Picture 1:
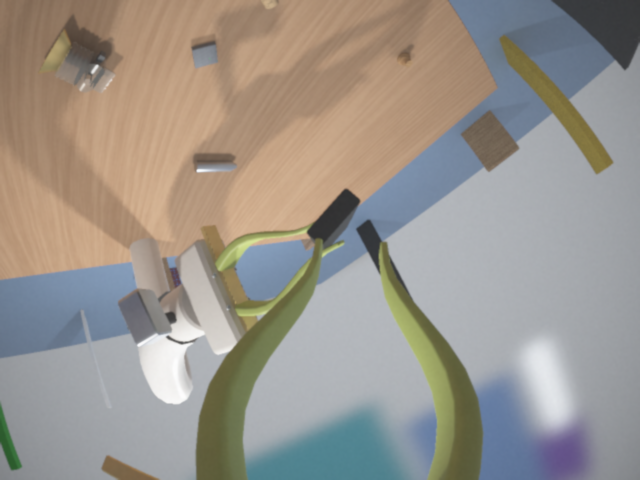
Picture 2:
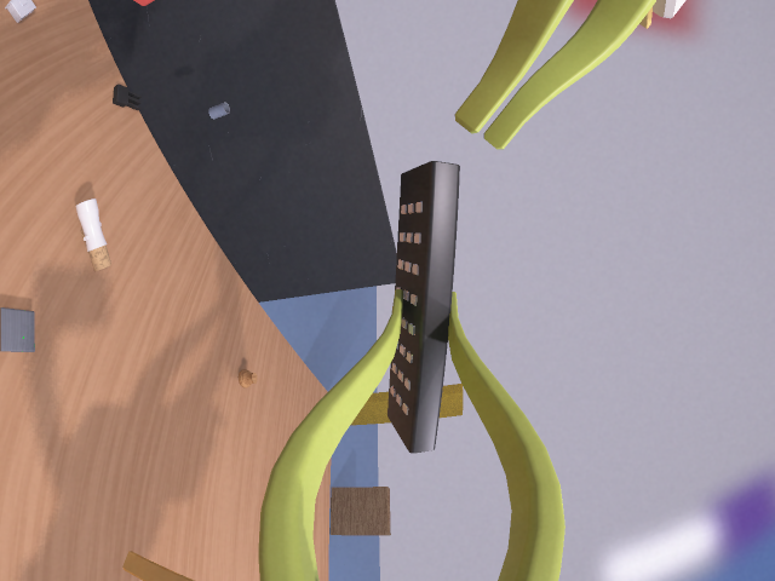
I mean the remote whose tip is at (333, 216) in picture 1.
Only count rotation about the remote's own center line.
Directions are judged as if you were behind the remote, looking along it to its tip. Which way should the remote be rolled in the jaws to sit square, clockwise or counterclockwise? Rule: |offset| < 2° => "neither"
Counterclockwise
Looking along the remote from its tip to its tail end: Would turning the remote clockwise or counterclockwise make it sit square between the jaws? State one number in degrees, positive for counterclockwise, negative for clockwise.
-22
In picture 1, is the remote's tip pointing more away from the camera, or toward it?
Toward
